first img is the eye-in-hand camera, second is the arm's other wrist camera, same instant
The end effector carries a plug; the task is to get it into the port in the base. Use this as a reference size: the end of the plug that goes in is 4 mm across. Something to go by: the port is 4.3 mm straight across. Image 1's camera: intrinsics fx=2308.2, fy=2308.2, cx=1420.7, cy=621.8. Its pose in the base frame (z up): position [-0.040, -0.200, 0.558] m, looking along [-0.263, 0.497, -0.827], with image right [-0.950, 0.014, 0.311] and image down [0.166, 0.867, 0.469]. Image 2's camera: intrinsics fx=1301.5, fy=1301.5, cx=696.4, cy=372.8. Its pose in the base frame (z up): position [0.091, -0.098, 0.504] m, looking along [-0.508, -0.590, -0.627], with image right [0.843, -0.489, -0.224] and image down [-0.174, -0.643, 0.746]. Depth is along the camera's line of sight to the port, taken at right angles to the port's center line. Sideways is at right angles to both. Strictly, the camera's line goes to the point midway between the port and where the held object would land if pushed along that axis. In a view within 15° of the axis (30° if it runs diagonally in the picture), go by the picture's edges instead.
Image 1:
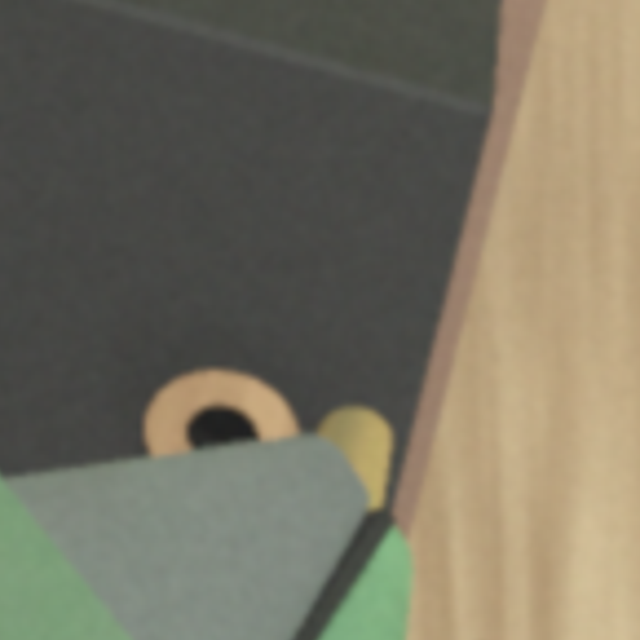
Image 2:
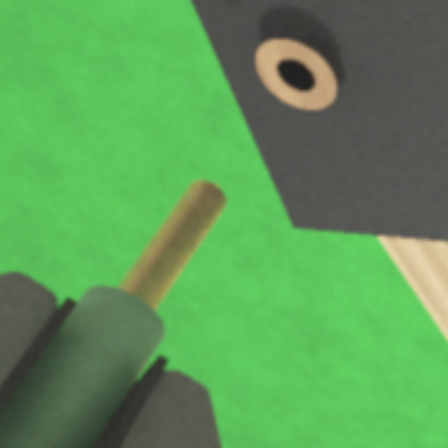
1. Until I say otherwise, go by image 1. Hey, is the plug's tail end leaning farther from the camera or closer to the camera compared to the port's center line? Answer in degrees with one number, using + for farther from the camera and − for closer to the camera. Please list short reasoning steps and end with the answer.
If it were straight, the plug would be seen about 24° from end-on
It's seen about 24° from end-on
Its tail end leans 24 - 24 = 0°
Final answer: 0

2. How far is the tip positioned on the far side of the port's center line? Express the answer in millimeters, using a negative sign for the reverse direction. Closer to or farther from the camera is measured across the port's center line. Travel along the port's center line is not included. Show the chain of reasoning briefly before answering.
Image 1: tip at (355, 434), port at (222, 434)
Image 2: tip at (211, 190), port at (296, 75)
Let g be the gap along the axis, d the offset away from image 1's camera, and s the offset to the right in image 1
s ≈ 7.3 mm
In image 1 it looks -2.1 mm out along the axis: 0.42 g + 0.91 d - 0.05 s = -2.1
In image 2 it looks 14.9 mm out along the axis: 0.73 g - 0.49 d + 0.47 s = 14.9
Solving: g = 11.0 mm, d = -7.0 mm
Final answer: -7.0
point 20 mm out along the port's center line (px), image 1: (181, 575)
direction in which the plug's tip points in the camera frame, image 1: [-0.31, -0.47, 0.83]
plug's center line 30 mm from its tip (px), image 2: (57, 412)
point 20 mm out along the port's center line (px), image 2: (207, 203)
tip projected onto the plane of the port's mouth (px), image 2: (257, 124)
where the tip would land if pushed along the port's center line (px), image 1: (367, 365)
